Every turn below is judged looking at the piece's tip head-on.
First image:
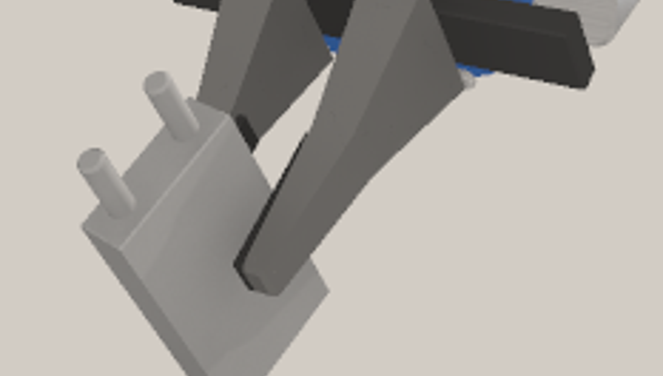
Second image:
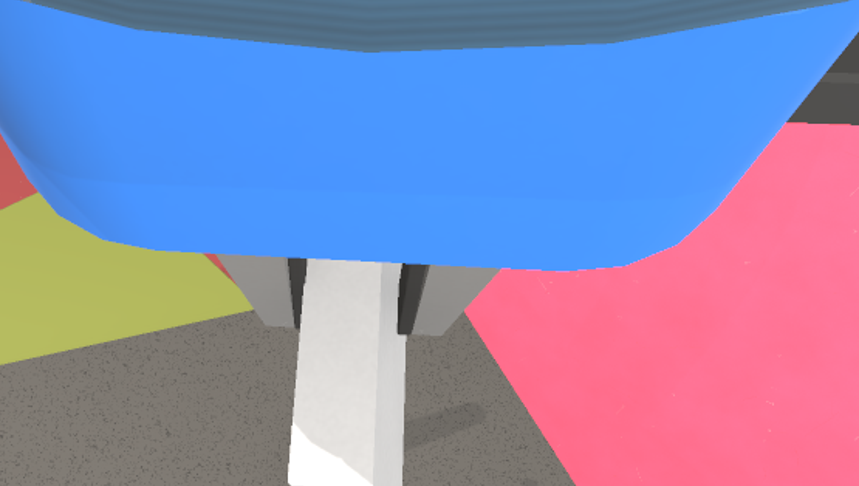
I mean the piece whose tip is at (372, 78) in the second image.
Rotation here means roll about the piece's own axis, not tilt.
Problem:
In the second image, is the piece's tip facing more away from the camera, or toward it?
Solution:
Away
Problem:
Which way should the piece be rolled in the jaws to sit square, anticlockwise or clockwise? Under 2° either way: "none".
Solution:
Anticlockwise
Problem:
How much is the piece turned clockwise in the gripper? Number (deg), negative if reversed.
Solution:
10
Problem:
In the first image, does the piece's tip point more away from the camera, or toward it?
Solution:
Toward
